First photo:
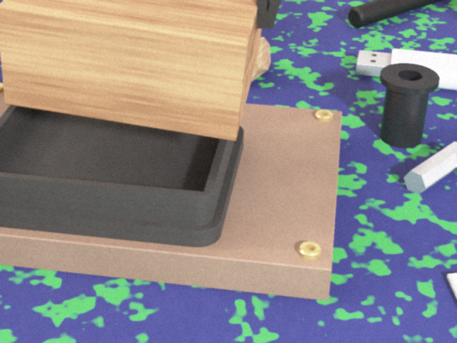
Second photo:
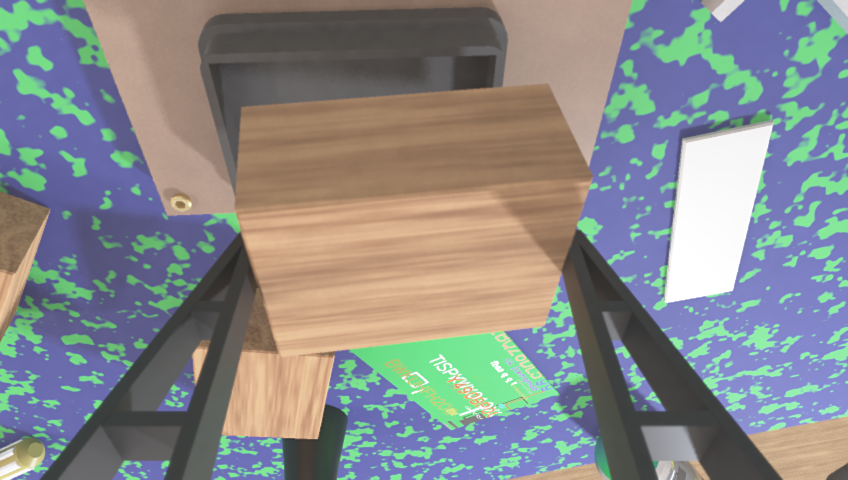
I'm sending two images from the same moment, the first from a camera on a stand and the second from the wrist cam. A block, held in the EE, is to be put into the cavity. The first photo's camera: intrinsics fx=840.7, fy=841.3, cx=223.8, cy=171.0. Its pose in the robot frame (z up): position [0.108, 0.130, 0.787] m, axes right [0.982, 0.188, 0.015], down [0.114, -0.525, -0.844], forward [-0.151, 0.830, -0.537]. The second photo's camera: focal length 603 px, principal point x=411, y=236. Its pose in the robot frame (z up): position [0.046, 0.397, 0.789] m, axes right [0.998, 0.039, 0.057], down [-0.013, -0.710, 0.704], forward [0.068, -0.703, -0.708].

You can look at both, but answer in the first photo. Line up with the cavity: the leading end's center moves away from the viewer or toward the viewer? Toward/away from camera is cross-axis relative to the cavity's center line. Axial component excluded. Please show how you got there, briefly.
The first photo: leading end at x=140, y=77, cavity at x=109, y=132
The second photo: leading end at x=399, y=180, cavity at x=360, y=151
Let g be the gap along the axis, d the offset away from the first photo's camera, and s the offset to the right in the first photo
s ≈ 8.9 mm
In the first photo it looks 13.7 mm out along the axis: 0.87 g + 0.5 d - 0.01 s = 13.7
In the second photo it looks 5.8 mm out along the axis: 0.6 g - 0.76 d - 0.27 s = 5.8
Solving: g = 15.2 mm, d = 1.2 mm
=> toward

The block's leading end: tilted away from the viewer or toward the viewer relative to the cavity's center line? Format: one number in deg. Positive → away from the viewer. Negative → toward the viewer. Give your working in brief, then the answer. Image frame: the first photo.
If it were straight, the block would be seen about 64° from end-on
It's seen about 59° from end-on
Its back end leans 64 - 59 = 5° toward the viewer, so its leading end points away from the viewer
=> 5

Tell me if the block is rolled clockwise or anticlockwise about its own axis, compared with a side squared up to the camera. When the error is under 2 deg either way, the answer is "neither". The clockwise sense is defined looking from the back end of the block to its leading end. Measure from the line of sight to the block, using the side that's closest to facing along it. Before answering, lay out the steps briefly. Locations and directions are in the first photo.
Across its leading end, its midline runs from x=37, y=61 to x=245, y=93
Square to the camera, that would run from x=32, y=72 to x=246, y=81
So it's rolled about 13° clockwise
=> clockwise

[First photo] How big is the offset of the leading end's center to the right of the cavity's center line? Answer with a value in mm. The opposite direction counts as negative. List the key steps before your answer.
Leading end at x=140, y=77, cavity at x=109, y=132
Gap along the axis ≈ 15.2 mm
Pushed straight in, it lands at x=143, y=129
Its miss has a component of 33.8 px to the right
Scale that way ≈ 3.8 px/mm
Offset = 33.8 / 3.8 = 8.9 mm
=> 8.9

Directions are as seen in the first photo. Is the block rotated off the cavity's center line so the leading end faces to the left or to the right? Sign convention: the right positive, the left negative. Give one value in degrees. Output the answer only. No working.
-3
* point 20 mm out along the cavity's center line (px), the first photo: x=104, y=63
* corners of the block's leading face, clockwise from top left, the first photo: x=62, y=23, x=256, y=53, x=233, y=140, x=8, y=104
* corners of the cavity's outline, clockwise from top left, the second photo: x=208, y=63, x=496, y=55, x=479, y=219, x=251, y=228
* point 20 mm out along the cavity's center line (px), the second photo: x=360, y=209
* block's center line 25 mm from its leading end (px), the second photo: x=416, y=275
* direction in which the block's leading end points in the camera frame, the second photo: [-0.14, -0.75, 0.65]
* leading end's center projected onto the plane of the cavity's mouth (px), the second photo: x=396, y=137
